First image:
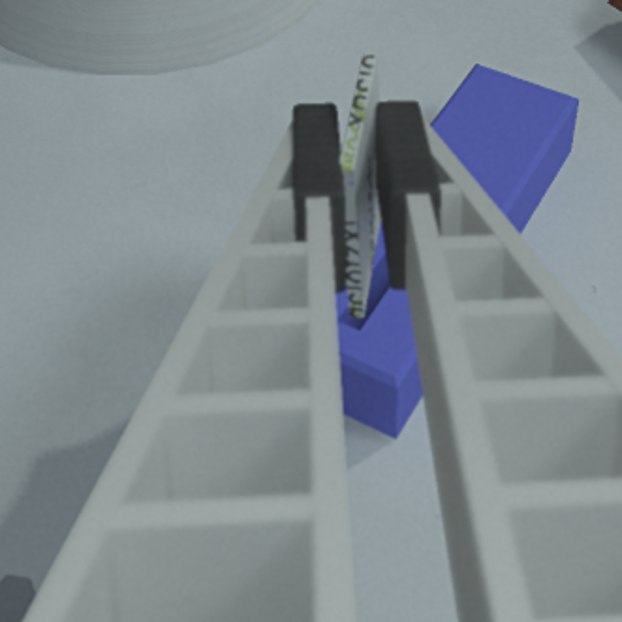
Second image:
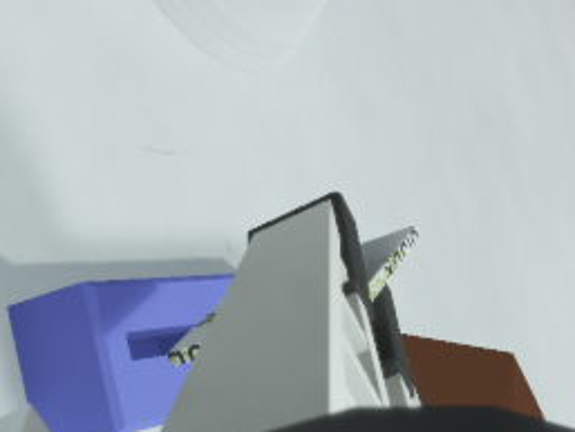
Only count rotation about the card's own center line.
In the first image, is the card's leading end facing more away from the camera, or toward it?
away
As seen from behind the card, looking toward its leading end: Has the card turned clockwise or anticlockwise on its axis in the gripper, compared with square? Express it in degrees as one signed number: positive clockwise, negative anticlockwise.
11.2
